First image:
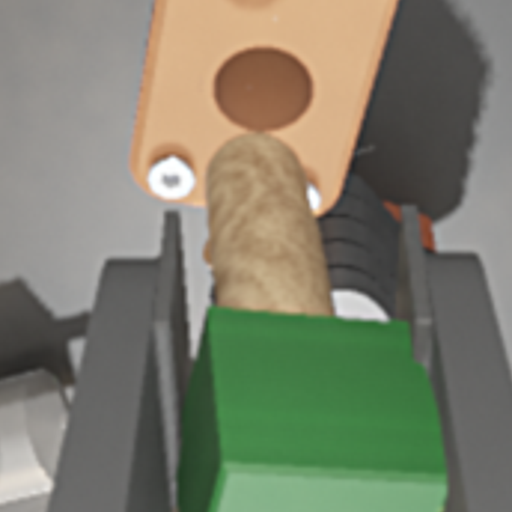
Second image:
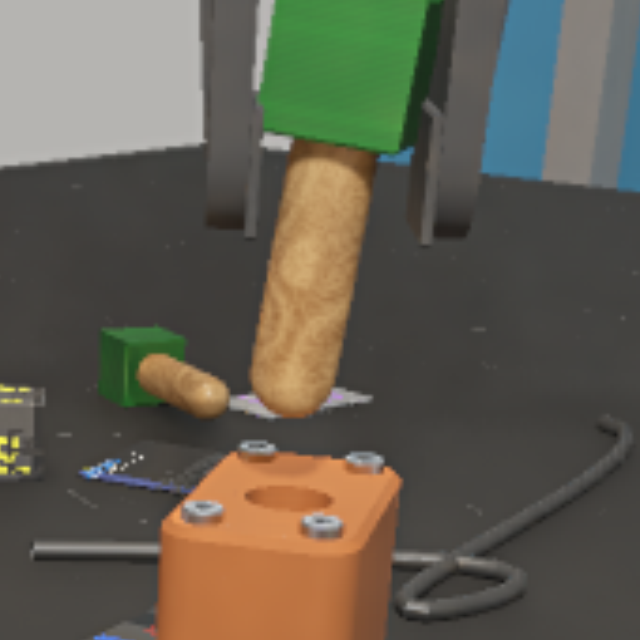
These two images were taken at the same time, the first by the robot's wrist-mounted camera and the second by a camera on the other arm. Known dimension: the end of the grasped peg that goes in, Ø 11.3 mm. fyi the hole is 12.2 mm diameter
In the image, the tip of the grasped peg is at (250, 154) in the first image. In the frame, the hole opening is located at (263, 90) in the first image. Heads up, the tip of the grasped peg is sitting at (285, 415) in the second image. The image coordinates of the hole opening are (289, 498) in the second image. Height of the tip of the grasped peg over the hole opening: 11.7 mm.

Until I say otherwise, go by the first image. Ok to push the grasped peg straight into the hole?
No. Swing the grasped peg's rear end 6 deg left, pivoting on its tip. Move the grasped peg 1.4 mm right and 1.2 mm closer to the camera. Then guide it straight in.
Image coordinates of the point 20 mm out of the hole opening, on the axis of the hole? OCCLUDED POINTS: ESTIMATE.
(262, 191)
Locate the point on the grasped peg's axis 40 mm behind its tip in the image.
(294, 419)
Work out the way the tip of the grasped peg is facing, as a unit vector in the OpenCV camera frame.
[-0.10, -0.60, 0.79]
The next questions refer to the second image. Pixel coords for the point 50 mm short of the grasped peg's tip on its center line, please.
(359, 19)
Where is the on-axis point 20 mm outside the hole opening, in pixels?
(300, 352)
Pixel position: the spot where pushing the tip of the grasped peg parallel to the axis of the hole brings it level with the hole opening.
(279, 500)
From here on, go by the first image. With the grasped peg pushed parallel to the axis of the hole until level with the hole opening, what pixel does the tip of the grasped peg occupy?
(251, 98)
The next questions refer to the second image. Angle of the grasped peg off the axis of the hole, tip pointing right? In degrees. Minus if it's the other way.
-6
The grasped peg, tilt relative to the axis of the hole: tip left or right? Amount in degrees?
Left, 6 deg
